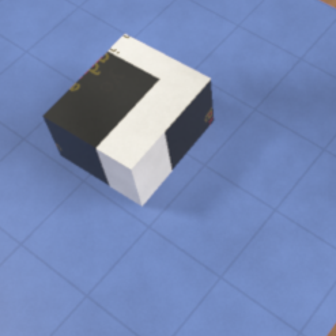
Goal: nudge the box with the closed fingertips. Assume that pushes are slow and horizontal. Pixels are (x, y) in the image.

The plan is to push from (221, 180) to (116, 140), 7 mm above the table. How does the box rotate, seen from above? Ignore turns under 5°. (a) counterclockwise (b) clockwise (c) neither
b

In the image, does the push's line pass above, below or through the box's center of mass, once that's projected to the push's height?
Below it

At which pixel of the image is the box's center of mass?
(133, 118)
